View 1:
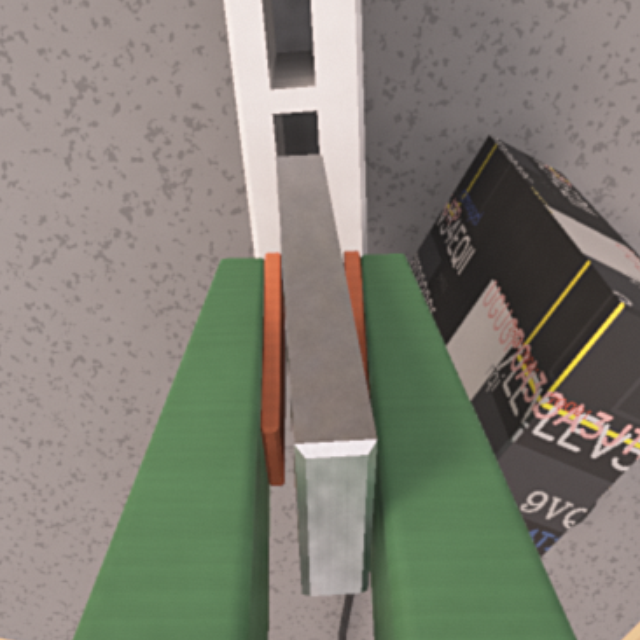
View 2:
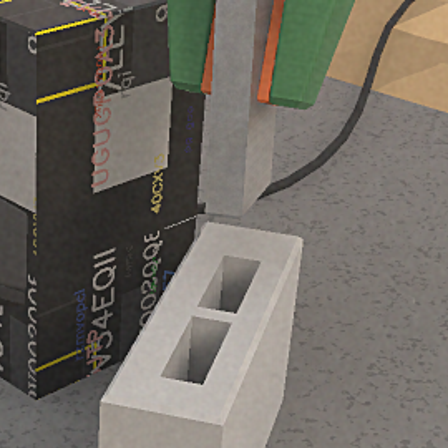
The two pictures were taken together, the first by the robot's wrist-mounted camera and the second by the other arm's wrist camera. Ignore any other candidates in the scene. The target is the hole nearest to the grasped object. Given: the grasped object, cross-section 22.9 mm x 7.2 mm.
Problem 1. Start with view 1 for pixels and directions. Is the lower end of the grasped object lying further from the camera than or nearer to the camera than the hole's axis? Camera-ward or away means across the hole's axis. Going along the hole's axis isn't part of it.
Further

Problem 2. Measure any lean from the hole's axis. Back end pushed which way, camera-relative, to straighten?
Toward the camera.

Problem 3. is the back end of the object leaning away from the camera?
yes

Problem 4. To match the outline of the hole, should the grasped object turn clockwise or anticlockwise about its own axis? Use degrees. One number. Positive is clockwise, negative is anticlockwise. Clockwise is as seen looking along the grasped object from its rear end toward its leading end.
-3
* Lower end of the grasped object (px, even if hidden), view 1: (300, 220)
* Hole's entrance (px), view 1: (299, 178)
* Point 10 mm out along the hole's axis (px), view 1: (299, 197)
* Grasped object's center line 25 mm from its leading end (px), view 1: (310, 304)
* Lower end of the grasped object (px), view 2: (238, 201)
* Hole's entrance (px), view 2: (230, 283)
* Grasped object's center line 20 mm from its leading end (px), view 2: (245, 99)
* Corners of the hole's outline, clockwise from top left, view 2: (224, 255), (261, 261), (236, 313), (197, 306)
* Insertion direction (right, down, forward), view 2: [-0.04, 0.82, 0.57]
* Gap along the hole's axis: 17.3 mm
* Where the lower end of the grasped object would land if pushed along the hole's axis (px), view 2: (231, 280)
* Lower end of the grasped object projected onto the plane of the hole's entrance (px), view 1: (301, 186)

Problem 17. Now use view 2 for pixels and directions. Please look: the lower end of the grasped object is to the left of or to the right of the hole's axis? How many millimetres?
0.1 mm right
